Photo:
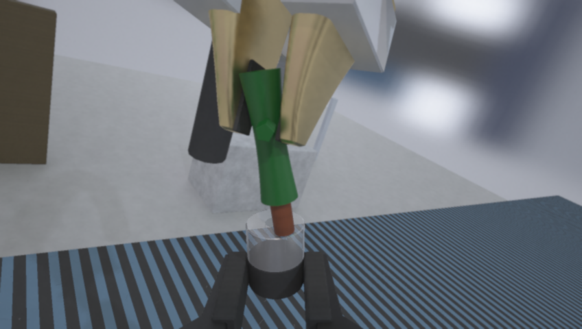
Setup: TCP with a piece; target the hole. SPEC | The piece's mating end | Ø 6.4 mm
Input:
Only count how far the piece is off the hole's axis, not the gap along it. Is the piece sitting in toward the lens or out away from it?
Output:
in

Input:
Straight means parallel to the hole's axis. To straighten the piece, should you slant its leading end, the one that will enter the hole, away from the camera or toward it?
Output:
away

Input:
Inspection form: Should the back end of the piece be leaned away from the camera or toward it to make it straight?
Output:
The back end should be leaned 3° toward the camera.

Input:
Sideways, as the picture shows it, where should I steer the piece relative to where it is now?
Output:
Further left

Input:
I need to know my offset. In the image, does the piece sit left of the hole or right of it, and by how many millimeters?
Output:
Right of it, 3.0 mm

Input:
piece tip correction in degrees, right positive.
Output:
-7

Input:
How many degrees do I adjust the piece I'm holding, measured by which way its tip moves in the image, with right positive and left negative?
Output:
-7°

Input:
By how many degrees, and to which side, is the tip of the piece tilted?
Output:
7° to the right
